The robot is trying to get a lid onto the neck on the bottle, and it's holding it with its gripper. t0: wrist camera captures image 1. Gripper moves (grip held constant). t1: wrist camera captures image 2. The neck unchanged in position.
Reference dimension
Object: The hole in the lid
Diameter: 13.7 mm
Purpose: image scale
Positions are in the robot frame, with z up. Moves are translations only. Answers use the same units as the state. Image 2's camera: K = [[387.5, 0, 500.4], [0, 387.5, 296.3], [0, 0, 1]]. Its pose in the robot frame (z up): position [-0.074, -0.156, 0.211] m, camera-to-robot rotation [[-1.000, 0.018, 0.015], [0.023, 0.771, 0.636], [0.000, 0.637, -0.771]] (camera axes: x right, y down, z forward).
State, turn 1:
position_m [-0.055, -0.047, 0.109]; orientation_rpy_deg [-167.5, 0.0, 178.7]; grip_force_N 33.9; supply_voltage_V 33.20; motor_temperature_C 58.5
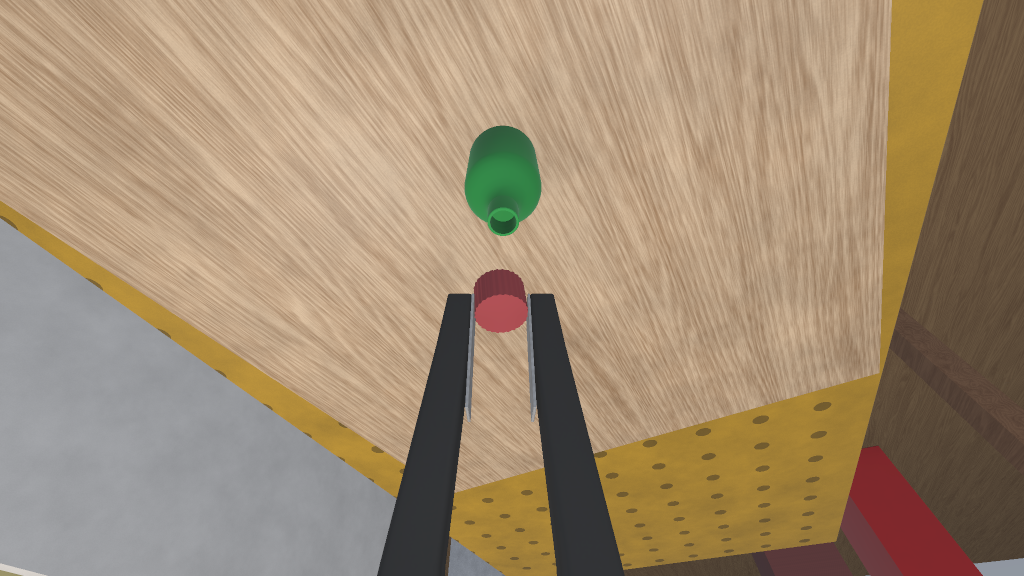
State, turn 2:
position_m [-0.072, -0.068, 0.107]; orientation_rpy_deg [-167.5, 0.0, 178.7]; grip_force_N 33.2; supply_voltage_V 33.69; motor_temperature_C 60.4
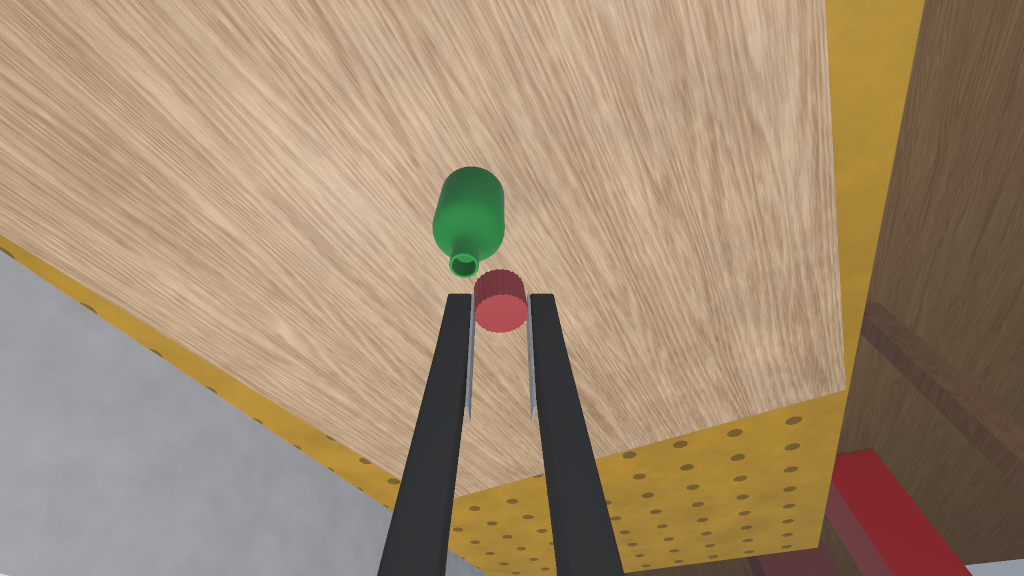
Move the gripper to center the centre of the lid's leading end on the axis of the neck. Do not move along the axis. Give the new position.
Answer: [-0.056, -0.056, 0.107]
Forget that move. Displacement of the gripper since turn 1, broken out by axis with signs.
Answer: [-0.017, -0.021, -0.002]
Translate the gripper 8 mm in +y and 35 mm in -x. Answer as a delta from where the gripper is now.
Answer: [-0.035, 0.008, 0.000]
